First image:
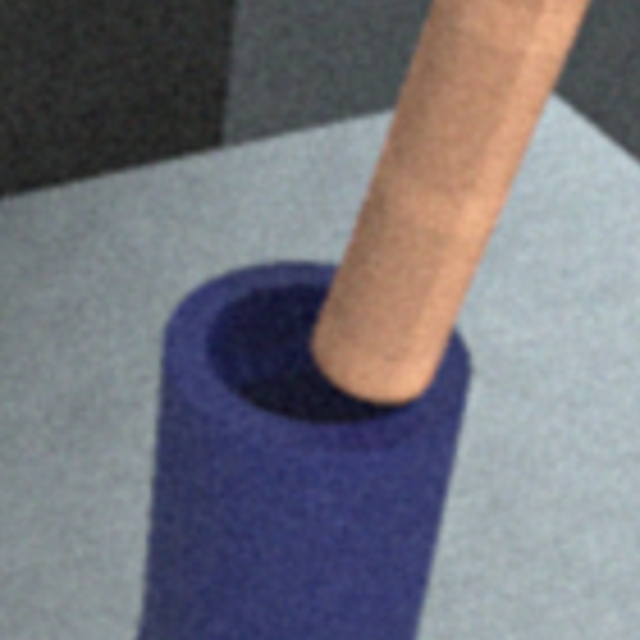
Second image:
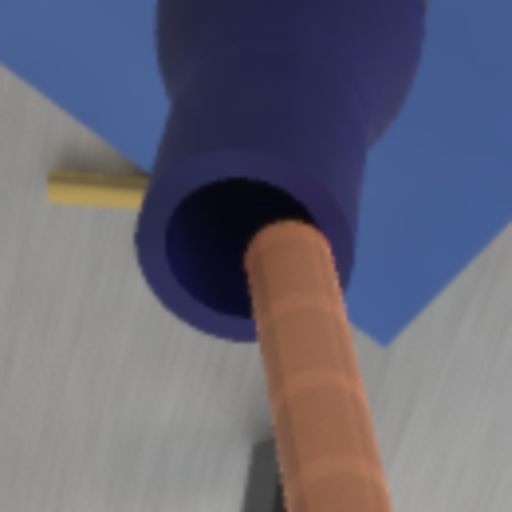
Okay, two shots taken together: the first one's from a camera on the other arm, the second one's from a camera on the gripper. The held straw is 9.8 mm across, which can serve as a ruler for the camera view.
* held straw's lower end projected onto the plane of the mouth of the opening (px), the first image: [369, 382]
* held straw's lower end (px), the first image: [373, 355]
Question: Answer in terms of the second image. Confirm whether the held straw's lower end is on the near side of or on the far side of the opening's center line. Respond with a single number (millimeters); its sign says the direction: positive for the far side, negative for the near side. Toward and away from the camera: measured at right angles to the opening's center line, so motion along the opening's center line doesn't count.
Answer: -1.4
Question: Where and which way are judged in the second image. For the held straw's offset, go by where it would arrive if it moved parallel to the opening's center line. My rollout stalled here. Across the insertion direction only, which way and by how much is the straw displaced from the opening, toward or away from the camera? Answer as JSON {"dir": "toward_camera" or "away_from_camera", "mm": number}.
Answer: {"dir": "toward_camera", "mm": 1.4}
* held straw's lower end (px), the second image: [288, 260]
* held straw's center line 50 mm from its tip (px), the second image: [337, 497]
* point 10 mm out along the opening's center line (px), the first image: [332, 250]
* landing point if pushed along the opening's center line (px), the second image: [290, 248]
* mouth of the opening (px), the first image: [318, 351]
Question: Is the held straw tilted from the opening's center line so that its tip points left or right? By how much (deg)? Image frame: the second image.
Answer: left, 9 degrees
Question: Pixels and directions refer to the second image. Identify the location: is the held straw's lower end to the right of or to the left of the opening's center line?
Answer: right
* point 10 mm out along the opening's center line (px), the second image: [235, 292]
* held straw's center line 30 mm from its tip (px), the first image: [490, 52]
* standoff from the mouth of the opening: 2.7 mm
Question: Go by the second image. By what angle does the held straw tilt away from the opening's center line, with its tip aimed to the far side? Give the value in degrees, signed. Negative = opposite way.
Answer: +4
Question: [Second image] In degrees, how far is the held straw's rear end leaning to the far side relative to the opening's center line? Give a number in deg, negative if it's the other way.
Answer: -4
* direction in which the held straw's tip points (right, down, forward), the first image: [-0.22, 0.72, 0.65]
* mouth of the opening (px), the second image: [244, 249]
